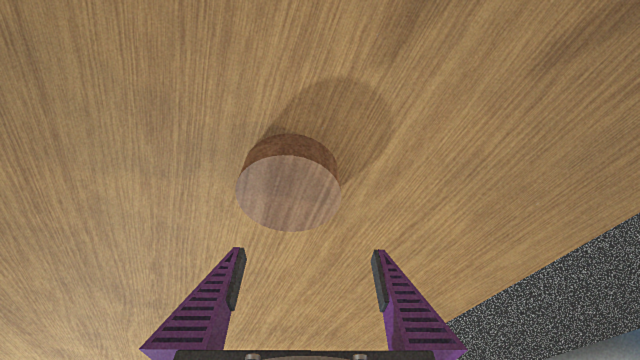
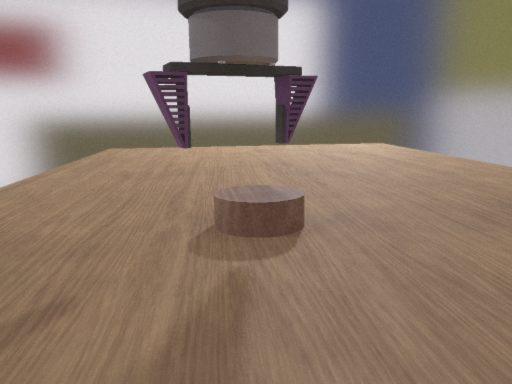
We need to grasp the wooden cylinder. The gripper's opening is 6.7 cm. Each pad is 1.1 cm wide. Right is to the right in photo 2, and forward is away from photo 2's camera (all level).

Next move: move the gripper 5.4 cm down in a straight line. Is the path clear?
No.
